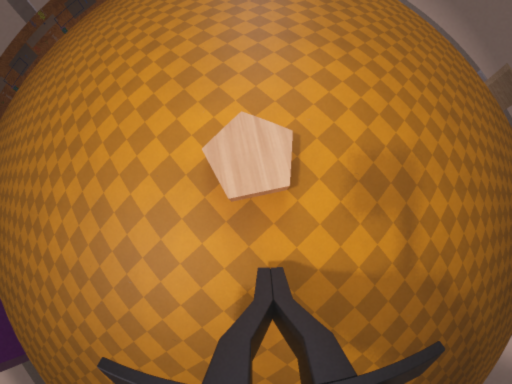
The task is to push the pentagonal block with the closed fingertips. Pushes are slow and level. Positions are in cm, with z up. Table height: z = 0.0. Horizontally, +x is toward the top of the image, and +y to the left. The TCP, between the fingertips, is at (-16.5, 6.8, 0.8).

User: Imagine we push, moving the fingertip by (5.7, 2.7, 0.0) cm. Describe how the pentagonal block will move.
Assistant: It slides, and turns clockwise by about 20° (seen from above).
